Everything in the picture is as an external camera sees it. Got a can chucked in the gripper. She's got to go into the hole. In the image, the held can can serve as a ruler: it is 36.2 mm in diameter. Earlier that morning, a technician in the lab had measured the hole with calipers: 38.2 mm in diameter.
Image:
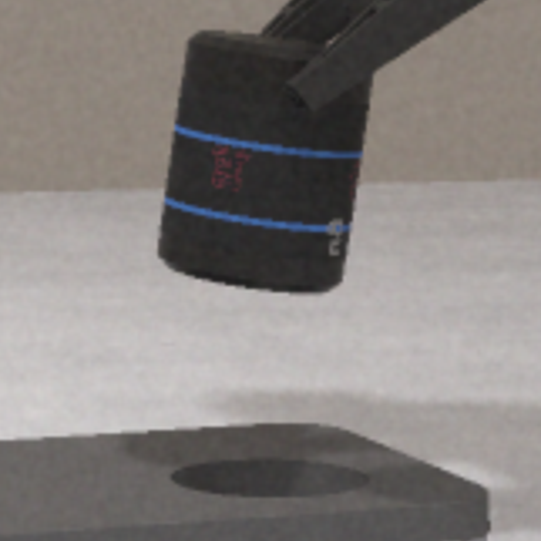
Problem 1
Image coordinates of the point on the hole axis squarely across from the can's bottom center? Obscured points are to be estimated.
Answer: (266, 279)

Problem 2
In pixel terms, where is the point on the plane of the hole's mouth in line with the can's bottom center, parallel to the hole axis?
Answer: (250, 472)

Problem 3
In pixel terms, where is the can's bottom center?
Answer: (247, 276)

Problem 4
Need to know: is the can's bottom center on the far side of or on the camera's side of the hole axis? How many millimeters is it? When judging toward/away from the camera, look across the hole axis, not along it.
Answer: Can't tell exactly from this view: somewhere between 5.0 mm to the camera's side and 9.0 mm to the far side. I'd look again from closer, or from another side.

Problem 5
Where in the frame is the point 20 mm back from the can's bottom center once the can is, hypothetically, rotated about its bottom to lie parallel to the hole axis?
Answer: (246, 175)

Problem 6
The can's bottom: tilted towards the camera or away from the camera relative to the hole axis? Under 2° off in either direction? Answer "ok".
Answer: ok

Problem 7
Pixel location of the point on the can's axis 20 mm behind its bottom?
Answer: (262, 176)

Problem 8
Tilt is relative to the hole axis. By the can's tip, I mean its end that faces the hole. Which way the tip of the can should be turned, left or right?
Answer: It should be turned to the right.

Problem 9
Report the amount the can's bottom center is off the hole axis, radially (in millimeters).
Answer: 5.9
